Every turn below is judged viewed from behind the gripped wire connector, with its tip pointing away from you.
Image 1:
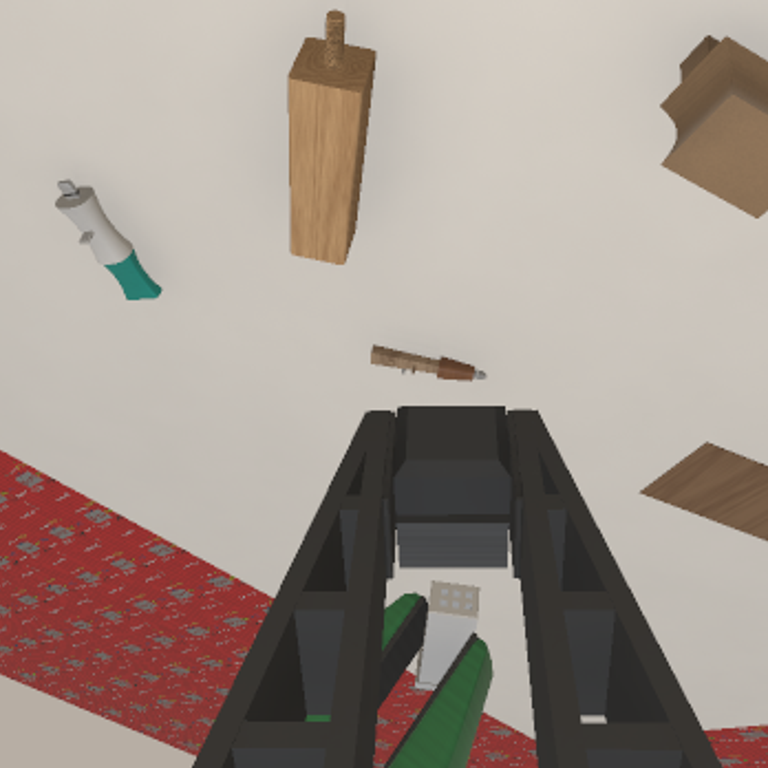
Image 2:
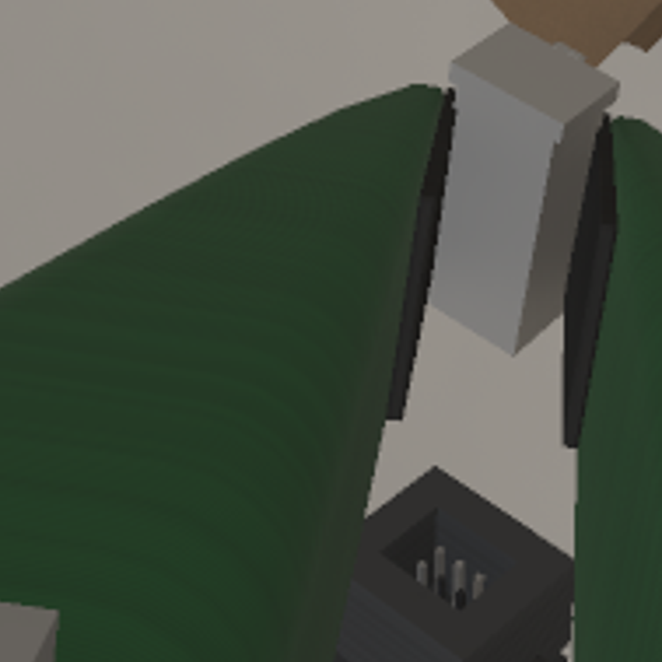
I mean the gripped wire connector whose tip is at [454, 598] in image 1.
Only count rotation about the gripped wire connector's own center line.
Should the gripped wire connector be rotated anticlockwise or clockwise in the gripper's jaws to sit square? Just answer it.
anticlockwise
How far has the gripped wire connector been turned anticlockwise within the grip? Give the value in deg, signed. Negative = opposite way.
-32
